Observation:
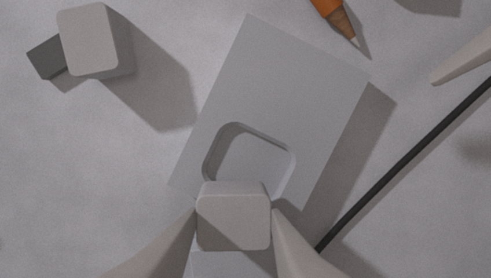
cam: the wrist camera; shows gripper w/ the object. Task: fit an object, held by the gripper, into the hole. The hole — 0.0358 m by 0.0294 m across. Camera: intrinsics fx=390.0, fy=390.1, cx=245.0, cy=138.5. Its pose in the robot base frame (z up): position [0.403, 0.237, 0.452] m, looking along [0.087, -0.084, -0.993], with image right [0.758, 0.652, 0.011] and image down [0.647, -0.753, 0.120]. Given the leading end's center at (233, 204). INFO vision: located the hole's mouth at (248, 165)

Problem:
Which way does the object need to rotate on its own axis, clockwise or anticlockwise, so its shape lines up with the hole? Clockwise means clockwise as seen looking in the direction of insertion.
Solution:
clockwise
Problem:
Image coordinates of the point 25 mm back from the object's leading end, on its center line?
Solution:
(233, 221)
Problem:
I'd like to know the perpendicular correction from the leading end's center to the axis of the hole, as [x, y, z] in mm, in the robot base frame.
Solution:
[-5.1, 16.5, 0.0]
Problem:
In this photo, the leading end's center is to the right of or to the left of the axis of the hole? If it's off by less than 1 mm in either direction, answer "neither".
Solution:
left
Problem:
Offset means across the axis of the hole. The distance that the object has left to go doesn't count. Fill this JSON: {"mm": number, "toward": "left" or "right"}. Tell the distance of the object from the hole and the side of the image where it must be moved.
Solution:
{"mm": 7.0, "toward": "right"}
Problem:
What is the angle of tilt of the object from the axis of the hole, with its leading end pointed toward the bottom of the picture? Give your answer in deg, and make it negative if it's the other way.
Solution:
2.3
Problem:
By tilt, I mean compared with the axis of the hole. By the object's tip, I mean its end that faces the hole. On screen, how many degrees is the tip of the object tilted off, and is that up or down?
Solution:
2.3°, down
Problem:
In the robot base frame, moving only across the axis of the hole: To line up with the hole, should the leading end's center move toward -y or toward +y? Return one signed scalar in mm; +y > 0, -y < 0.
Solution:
16.5
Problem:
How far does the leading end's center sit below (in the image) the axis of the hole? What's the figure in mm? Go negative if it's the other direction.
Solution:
15.8
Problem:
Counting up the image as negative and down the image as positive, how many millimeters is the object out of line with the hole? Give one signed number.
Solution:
+15.8 mm
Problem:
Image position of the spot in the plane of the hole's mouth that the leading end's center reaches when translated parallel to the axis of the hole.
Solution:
(233, 198)
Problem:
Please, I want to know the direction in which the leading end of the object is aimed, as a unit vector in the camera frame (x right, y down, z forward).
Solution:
[-0.04, -0.08, 1.00]
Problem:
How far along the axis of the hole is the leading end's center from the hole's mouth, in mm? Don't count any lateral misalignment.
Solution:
Hard to tell when looking along the axis: roughly 0 to 18 mm. A side view would settle it.
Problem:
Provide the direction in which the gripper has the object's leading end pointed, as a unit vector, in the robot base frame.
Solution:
[0.01, -0.05, -1.00]
